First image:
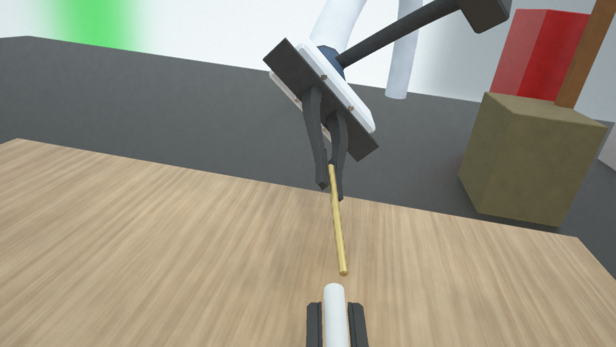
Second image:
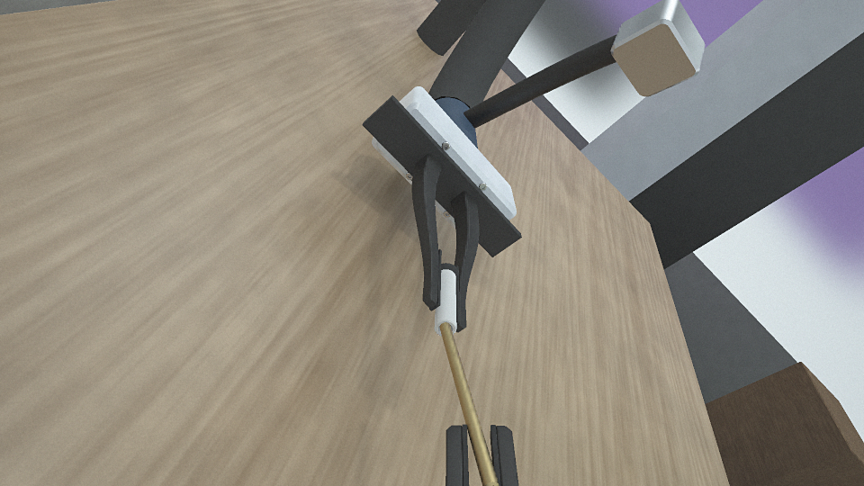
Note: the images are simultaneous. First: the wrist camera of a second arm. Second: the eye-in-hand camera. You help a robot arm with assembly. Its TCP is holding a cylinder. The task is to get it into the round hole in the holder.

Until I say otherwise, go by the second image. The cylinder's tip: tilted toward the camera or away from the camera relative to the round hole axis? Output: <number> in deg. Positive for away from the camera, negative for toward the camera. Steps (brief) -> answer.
If it were straight, the cylinder would be seen about 41° from end-on
It's seen about 37° from end-on
Its rear end leans 41 - 37 = 4° toward the camera, so its tip points away from the camera
So: 4
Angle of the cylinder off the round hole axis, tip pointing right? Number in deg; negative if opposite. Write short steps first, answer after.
Tip at [444, 325]
50 mm back along its center line: [475, 431]
If it were straight, that would be at [443, 443]
The difference has a component of 31.6 px right
At about 3.58 px/mm, that's 31.6 / 3.58 = 8.8 mm
Its rear end leans asin(8.8 / 50) = 10° that way, so its tip points left
So: -10
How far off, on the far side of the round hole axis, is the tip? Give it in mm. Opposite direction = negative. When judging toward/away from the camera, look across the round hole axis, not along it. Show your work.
The second image: tip at [444, 325], round hole at [445, 329]
The first image: tip at [343, 274], round hole at [333, 289]
Let g be the gap along the axis, d the offset away from the second image's camera, and s the offset to the right in the second image
s ≈ -0.3 mm
In the second image it looks -1.1 mm out along the axis: 0.66 g + 0.75 d = -1.1
In the first image it looks 5.7 mm out along the axis: 0.76 g - 0.4 d + 0.52 s = 5.7
Solving: g = 4.7 mm, d = -5.6 mm
So: -5.6
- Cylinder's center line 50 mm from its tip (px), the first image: [333, 190]
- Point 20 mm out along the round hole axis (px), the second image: [445, 367]
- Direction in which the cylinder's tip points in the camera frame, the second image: [-0.15, -0.44, 0.88]
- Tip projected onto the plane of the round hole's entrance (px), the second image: [444, 317]
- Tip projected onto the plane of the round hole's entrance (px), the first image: [344, 283]
